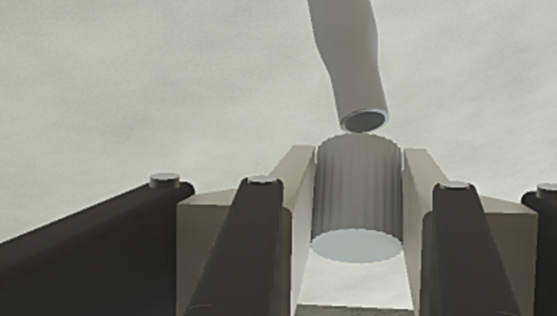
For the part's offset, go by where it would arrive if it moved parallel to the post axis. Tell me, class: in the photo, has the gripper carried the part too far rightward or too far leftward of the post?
It has carried it too far leftward.

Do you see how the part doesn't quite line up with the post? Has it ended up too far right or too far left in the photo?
It's ended up too far left.

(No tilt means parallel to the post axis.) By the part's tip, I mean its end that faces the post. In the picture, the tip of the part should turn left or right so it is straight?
left

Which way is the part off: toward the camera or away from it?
Toward the camera, 1.5 mm.

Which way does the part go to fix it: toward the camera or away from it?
Away from the camera, 1.5 mm.

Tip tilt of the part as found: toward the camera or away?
As found, the tip is tilted 2.6° away from the camera.
